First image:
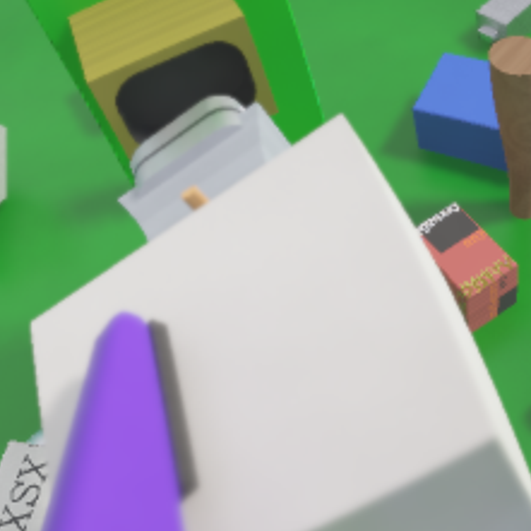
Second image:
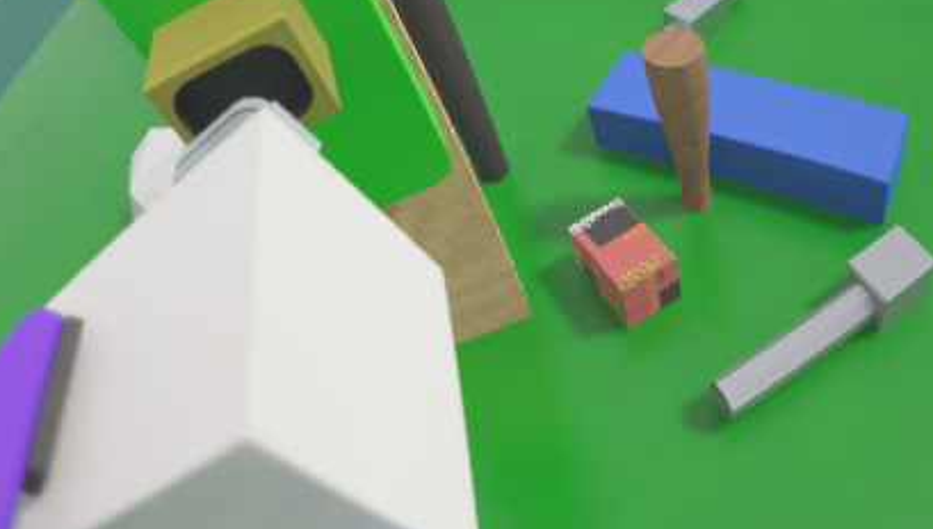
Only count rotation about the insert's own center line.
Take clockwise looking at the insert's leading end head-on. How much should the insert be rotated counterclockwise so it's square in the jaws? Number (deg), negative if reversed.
-21
